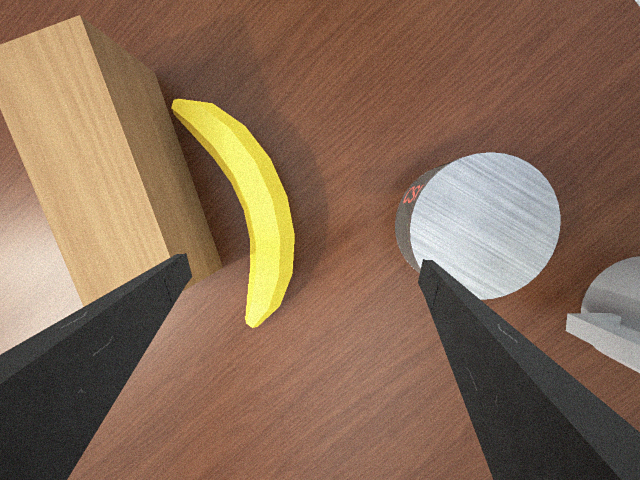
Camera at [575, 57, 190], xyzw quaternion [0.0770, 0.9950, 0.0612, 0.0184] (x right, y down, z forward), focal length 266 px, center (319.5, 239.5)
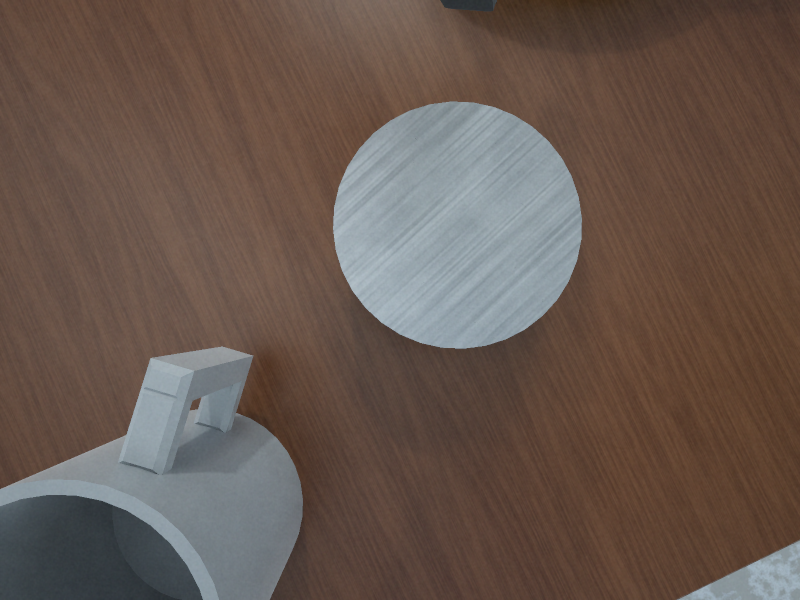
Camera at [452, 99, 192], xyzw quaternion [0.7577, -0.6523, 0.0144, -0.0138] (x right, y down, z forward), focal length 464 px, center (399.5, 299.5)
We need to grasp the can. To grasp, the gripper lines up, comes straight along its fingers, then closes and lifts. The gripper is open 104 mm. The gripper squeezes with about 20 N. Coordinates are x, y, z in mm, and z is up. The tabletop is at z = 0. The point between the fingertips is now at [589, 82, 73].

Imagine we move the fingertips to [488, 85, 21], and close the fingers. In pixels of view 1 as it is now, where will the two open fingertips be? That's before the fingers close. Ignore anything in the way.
[387, 226] and [555, 230]

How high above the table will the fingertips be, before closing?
21 mm

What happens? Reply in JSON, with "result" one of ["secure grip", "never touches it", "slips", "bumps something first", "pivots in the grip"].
{"result": "secure grip"}
